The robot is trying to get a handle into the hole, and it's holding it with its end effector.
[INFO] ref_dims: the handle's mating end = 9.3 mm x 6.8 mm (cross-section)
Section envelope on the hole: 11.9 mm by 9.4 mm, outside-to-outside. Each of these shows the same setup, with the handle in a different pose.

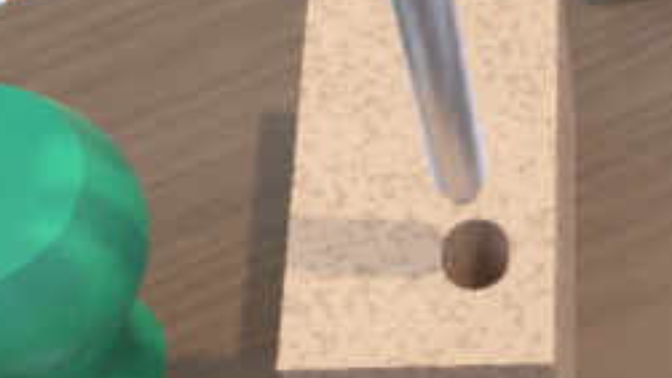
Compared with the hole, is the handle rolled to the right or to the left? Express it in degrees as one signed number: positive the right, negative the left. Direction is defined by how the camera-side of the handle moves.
0
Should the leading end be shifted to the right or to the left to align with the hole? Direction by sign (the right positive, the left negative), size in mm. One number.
0
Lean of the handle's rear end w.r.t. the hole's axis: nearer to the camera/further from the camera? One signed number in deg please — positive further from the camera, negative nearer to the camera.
0
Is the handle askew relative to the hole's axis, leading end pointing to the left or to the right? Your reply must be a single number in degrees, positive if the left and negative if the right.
0
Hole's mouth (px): (475, 254)

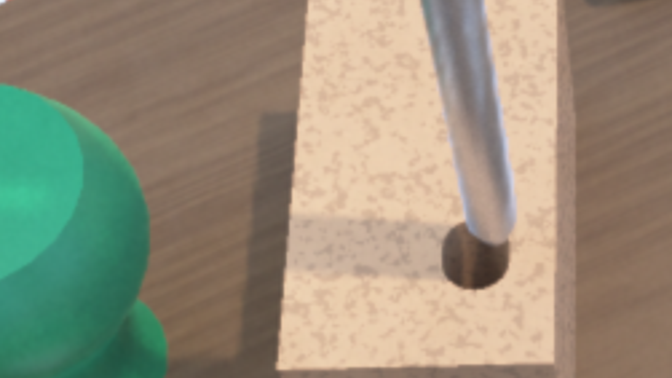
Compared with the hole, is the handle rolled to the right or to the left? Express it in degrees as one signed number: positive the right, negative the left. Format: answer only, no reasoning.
0
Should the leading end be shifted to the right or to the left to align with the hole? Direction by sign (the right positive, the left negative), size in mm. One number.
-3
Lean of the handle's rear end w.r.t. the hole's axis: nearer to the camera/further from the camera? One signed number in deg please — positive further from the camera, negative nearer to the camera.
0
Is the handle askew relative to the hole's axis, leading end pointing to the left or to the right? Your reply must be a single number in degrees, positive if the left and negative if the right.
0
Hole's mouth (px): (475, 254)

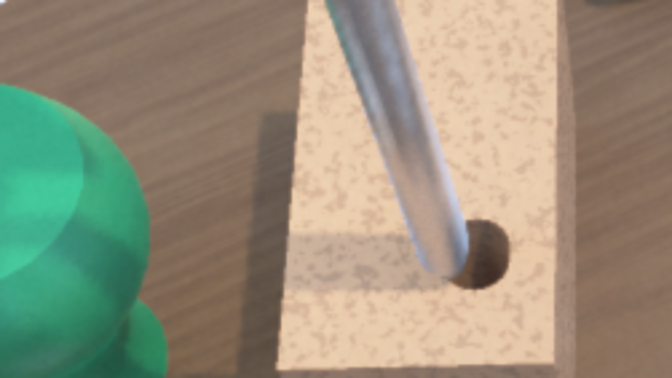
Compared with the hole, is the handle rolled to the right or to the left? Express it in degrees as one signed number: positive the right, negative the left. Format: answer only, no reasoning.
0
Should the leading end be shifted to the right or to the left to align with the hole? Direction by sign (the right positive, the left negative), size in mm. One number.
4
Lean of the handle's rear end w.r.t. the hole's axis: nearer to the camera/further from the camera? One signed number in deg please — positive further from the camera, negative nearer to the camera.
-1
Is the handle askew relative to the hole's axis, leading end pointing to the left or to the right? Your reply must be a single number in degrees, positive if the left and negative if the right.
-3
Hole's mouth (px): (475, 254)

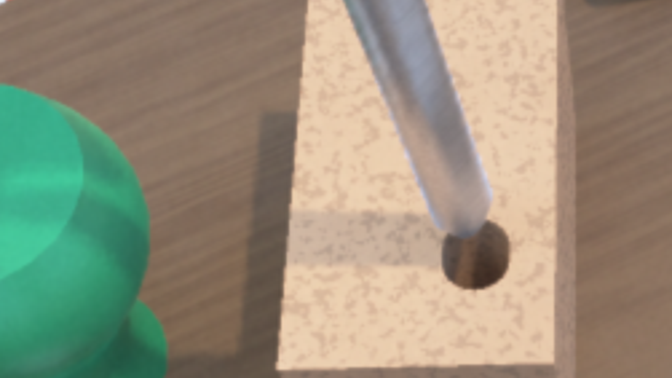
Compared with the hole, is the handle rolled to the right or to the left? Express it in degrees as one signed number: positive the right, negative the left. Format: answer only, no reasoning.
-39
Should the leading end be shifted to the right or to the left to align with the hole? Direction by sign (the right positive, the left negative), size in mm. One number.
0
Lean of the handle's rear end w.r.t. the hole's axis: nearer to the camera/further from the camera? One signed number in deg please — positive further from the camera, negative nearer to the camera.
0
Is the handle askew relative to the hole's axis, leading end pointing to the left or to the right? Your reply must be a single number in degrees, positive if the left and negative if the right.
-5
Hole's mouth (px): (475, 254)

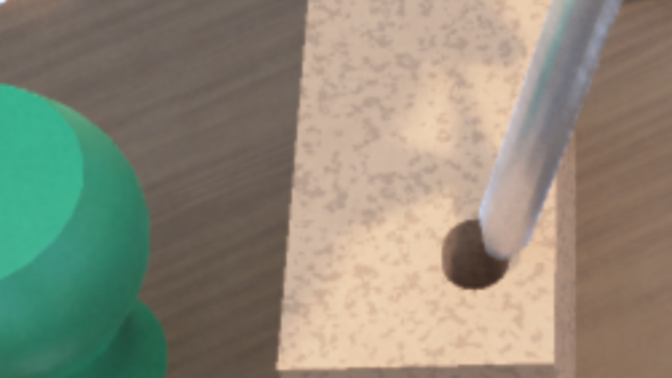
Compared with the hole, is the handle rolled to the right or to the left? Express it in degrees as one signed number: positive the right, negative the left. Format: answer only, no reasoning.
10
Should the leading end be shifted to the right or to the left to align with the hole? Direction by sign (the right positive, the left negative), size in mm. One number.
-3
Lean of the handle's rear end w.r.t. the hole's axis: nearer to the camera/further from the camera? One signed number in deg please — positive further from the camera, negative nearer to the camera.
4
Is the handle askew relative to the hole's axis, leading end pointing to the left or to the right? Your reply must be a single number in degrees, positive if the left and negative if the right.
20
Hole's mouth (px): (475, 254)
